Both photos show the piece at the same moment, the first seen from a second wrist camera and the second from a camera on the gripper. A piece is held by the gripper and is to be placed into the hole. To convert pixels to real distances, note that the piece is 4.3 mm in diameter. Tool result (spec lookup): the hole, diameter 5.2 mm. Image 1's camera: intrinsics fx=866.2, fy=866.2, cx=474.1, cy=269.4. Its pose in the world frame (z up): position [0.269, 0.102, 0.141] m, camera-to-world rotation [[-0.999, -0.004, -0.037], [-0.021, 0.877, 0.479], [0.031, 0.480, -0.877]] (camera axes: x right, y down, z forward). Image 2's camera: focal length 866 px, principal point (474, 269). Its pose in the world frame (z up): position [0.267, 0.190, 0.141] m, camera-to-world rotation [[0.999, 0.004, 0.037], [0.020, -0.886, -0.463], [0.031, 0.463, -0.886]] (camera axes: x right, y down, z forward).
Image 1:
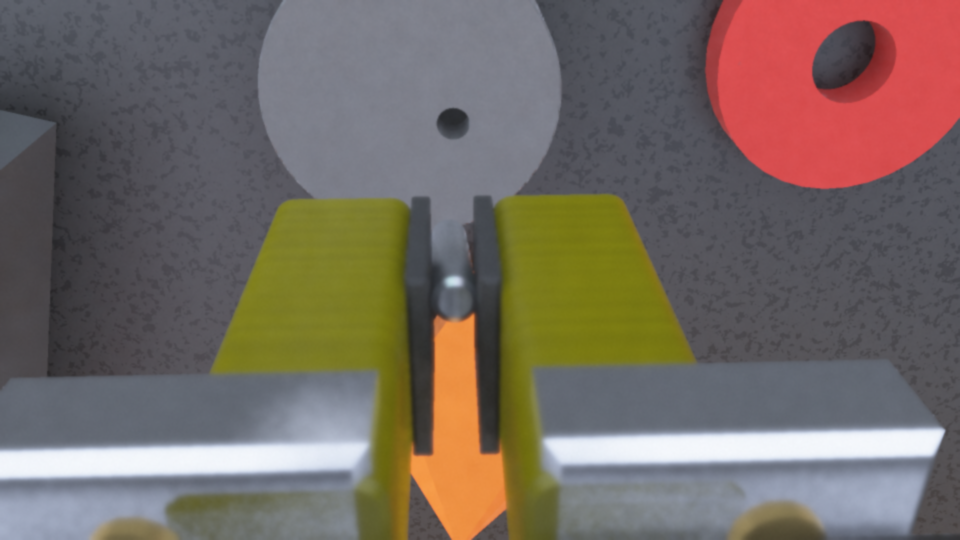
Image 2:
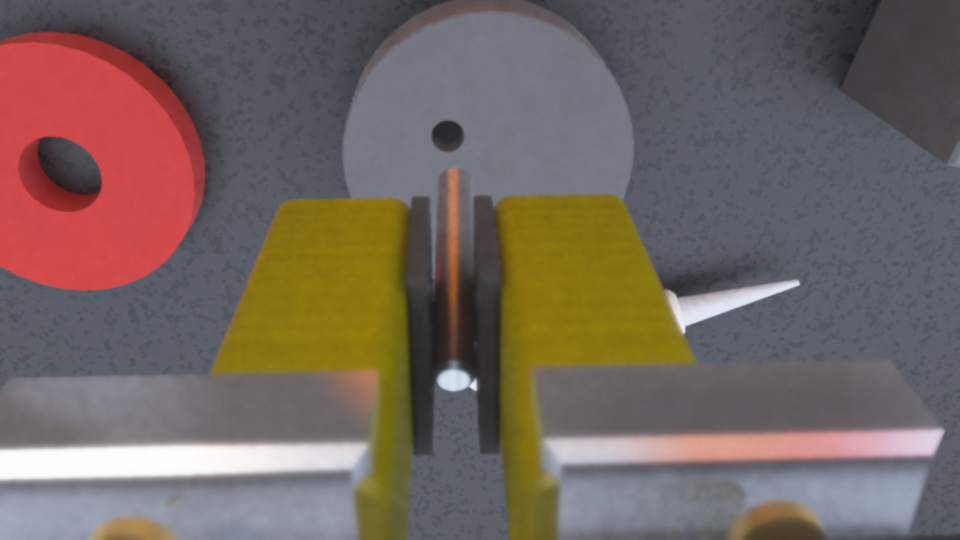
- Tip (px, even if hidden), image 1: (448, 235)
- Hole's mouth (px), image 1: (453, 123)
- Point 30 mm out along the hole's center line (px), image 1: (455, 204)
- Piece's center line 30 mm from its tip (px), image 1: (454, 296)
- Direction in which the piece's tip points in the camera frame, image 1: [-0.05, -0.23, 0.97]
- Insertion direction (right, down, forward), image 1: [-0.03, -0.48, 0.88]
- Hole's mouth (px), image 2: (447, 136)
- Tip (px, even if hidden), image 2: (455, 179)
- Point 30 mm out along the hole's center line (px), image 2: (448, 215)
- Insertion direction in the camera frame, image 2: [-0.03, -0.46, 0.89]
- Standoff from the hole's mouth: 29.5 mm
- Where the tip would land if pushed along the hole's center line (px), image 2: (453, 107)
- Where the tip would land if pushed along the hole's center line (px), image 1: (447, 151)
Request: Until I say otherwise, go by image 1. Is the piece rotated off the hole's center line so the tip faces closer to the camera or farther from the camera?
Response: Farther
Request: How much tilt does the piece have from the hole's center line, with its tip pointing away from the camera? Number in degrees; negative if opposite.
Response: 15
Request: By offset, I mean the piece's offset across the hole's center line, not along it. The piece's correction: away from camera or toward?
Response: Toward the camera.
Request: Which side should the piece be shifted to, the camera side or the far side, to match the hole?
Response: The camera side, 4.5 mm.
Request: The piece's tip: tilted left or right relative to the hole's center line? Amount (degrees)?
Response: Left, 1 degree
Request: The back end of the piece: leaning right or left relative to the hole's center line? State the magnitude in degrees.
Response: Right, 1 degree
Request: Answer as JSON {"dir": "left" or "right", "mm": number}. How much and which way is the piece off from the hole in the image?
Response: {"dir": "left", "mm": 0.9}
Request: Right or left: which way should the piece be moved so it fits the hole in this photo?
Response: right
